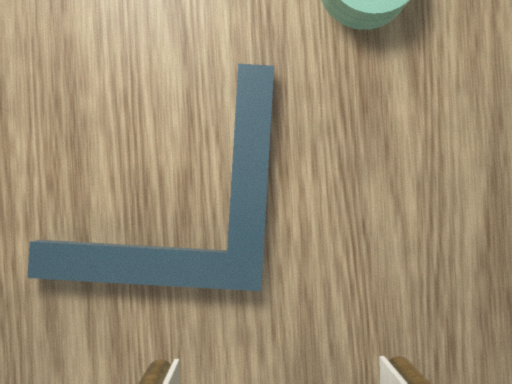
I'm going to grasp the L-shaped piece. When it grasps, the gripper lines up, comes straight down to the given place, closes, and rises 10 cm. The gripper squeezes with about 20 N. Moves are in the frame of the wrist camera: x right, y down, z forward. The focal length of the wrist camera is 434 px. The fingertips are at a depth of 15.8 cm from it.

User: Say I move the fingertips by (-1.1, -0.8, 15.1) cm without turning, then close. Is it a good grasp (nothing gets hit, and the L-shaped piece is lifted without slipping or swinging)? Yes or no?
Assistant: No
